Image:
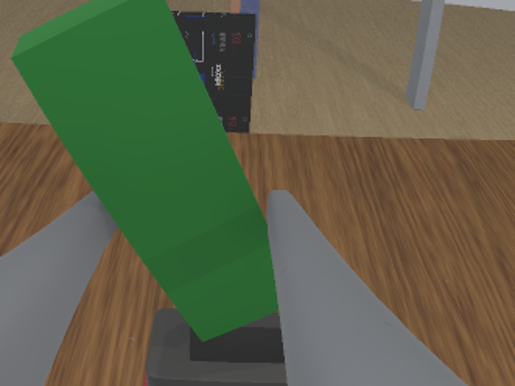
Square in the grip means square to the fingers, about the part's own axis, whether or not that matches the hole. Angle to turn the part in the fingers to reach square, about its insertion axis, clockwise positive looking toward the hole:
+14°

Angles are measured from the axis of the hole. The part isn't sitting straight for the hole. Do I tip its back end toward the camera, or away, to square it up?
Away

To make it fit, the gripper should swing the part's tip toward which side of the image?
Left

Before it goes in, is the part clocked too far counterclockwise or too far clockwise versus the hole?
counterclockwise

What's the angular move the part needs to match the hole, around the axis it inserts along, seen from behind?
13 degrees clockwise

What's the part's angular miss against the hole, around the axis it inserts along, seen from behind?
13 degrees counterclockwise

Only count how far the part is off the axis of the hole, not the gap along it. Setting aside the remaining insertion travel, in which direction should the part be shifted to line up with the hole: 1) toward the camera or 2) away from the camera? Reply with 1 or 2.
1

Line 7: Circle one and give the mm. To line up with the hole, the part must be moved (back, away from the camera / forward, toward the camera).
Forward, toward the camera, 8.1 mm
